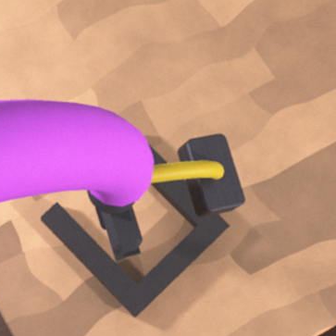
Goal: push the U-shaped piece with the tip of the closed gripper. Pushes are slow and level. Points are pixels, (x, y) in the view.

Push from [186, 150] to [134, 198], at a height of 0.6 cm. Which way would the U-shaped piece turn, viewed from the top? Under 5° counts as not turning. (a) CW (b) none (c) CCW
c
